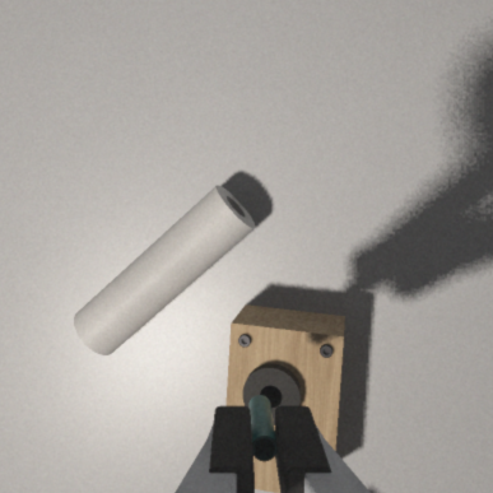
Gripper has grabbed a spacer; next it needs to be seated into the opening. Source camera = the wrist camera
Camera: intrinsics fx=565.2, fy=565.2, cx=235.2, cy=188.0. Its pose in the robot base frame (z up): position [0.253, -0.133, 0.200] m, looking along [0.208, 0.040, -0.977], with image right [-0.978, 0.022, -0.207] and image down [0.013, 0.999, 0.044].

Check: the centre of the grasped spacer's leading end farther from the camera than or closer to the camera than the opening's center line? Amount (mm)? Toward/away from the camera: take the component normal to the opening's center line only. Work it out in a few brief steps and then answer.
Tip at (259, 405), opening at (271, 396)
Gap along the axis ≈ 29.5 mm
Pushed straight in, it lands at (273, 369)
Its miss has a component of 25.8 px closer to the camera
Scale that way ≈ 2.79 px/mm
Offset = 25.8 / 2.79 = 9.2 mm
Answer: Closer, 9.2 mm

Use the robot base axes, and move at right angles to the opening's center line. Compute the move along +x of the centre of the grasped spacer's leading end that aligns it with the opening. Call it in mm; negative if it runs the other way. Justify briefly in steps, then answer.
Move right ≈ 2.3 mm, along [-0.93, 0.36, 0.00]
Move farther from the camera ≈ 9.2 mm, along [0.36, 0.93, 0.00]
x: 2.3 × -0.93 + 9.2 × 0.36 = 1.2 mm
Answer: 1.2

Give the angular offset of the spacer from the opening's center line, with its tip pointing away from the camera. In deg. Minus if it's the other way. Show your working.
Tip at (259, 405)
20 mm back along its center line: (263, 435)
If it were straight, that would be at (246, 438)
The difference has a component of 8.3 px closer to the camera
At about 3.69 px/mm, that's 8.3 / 3.69 = 2.2 mm
Its rear end leans asin(2.2 / 20) = 6° that way, so its tip points farther from the camera
Answer: 6

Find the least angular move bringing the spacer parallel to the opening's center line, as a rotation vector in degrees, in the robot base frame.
[-2, 12, 0]

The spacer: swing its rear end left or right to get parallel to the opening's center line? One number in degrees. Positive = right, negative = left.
-10

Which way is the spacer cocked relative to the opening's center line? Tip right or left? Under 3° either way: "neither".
Left

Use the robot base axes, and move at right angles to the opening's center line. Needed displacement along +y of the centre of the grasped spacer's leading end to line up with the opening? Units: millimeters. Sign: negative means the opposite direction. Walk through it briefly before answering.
Move right ≈ 2.3 mm, along [-0.93, 0.36, 0.00]
Move farther from the camera ≈ 9.2 mm, along [0.36, 0.93, 0.00]
y: 2.3 × 0.36 + 9.2 × 0.93 = 9.4 mm
Answer: 9.4

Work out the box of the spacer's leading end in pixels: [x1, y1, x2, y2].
[248, 394, 270, 416]

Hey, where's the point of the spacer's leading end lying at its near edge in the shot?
(263, 395)

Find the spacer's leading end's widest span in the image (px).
22 px

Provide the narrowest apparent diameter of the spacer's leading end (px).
22 px

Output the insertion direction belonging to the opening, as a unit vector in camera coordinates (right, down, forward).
[0.21, -0.04, 0.98]

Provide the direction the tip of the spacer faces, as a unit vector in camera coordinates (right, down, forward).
[0.00, 0.00, 1.00]

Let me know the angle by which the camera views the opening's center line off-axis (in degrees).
24°

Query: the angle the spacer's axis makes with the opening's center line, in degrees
12°
